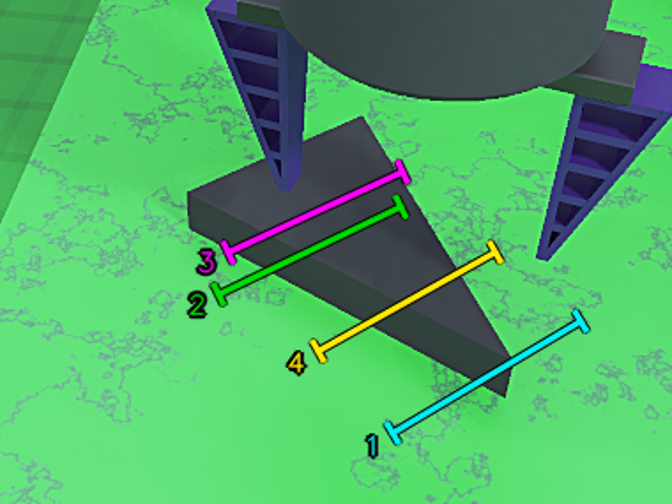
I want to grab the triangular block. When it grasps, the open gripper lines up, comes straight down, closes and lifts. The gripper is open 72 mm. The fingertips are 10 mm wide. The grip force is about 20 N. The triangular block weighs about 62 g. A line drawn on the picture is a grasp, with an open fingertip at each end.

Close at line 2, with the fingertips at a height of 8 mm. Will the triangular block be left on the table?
Yes.
